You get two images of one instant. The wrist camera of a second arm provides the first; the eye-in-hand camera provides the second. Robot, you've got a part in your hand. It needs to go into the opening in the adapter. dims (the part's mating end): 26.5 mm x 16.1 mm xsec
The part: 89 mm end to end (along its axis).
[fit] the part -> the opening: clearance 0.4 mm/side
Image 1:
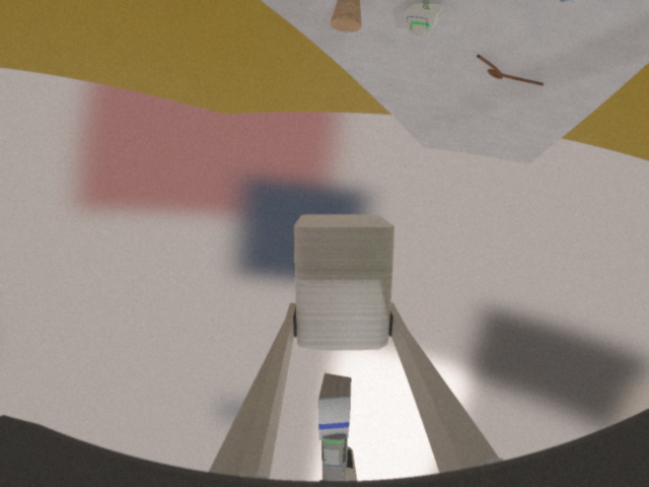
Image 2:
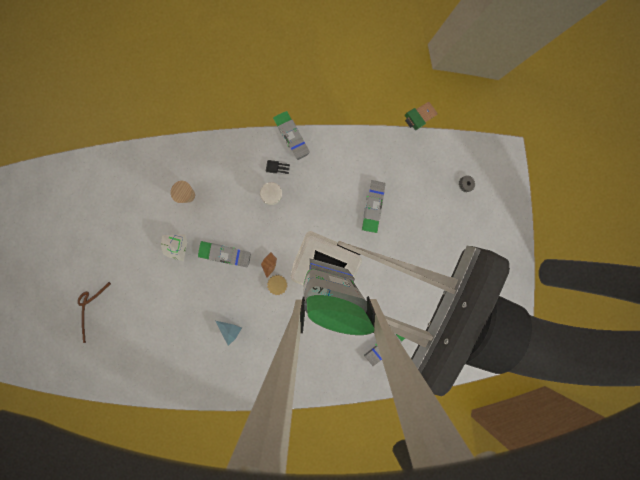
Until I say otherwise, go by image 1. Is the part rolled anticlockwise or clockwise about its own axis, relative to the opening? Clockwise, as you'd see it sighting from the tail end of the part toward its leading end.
anticlockwise

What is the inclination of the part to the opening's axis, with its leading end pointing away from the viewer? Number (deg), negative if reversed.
+1.0

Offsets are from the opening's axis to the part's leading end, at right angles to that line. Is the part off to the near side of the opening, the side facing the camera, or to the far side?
far

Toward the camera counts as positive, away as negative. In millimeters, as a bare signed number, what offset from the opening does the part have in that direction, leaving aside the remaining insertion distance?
-3.8
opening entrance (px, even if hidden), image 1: (336, 328)
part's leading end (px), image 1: (336, 385)
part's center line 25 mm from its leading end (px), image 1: (335, 420)
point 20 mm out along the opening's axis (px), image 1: (336, 363)
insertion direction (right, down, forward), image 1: [0.00, -0.98, -0.18]
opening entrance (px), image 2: (327, 266)
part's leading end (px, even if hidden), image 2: (325, 274)
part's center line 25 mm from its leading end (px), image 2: (328, 284)
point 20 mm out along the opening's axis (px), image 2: (329, 271)
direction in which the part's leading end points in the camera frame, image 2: [-0.06, -0.11, 0.99]
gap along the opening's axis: 36.3 mm
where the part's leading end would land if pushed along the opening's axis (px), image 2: (322, 265)
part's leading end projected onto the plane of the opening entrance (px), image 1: (337, 325)

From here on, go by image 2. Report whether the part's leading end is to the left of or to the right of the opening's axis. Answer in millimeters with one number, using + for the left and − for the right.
+3.6

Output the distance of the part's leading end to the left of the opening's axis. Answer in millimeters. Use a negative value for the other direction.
+3.6

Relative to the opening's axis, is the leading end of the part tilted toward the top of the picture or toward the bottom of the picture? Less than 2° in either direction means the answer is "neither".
neither
